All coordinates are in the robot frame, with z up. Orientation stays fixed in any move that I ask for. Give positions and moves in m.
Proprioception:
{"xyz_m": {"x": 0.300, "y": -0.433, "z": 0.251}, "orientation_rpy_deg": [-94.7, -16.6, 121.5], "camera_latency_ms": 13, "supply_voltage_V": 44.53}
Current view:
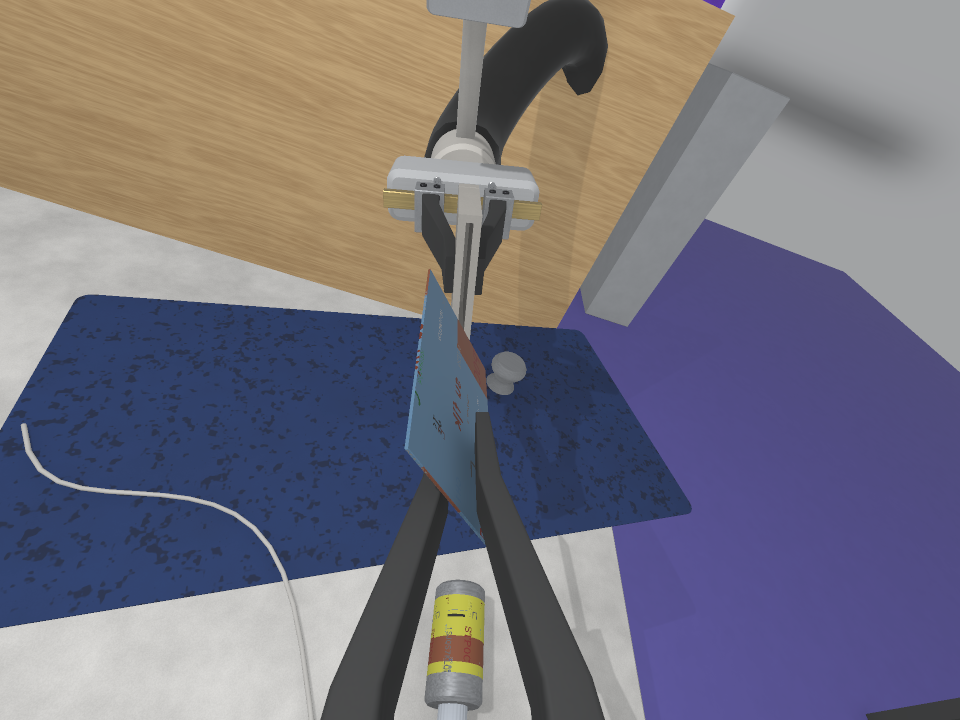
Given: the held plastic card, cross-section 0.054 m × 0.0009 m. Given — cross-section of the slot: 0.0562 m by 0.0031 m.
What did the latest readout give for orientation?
[-94.7, -16.6, 121.5]
